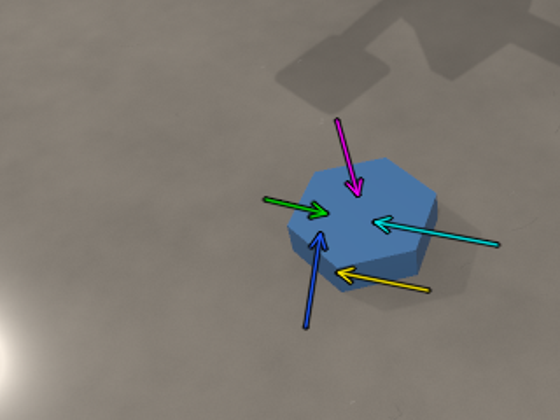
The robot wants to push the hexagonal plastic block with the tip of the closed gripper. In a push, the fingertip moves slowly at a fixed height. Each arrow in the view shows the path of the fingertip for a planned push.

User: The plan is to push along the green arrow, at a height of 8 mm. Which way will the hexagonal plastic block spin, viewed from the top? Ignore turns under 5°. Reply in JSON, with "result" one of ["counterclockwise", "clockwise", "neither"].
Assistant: {"result": "neither"}
